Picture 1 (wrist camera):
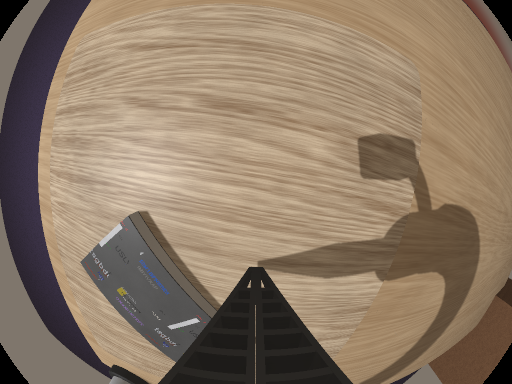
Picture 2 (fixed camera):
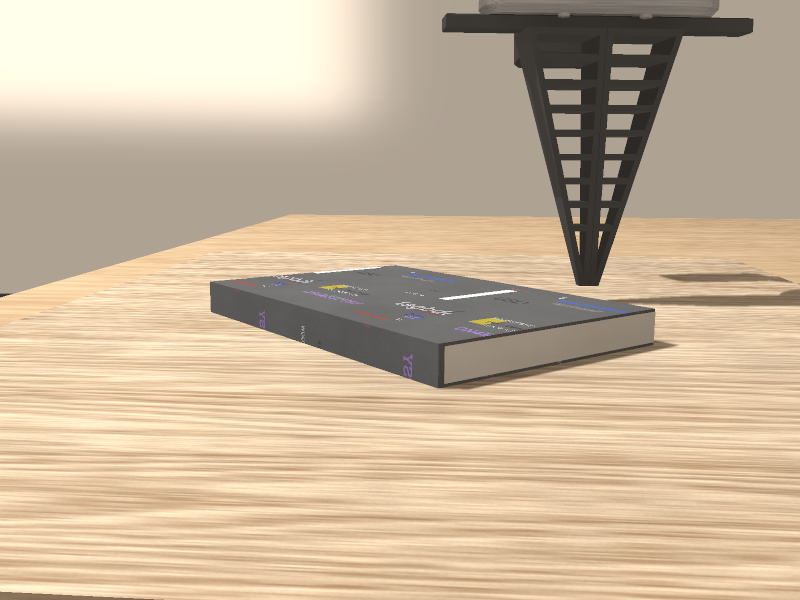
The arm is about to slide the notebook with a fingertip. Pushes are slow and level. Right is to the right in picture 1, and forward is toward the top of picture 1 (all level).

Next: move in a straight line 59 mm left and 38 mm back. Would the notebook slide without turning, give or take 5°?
Yes.

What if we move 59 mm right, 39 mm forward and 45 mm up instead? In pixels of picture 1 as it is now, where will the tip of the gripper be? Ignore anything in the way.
[400, 235]

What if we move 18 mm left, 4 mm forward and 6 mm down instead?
[228, 259]

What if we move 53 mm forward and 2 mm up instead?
[256, 185]
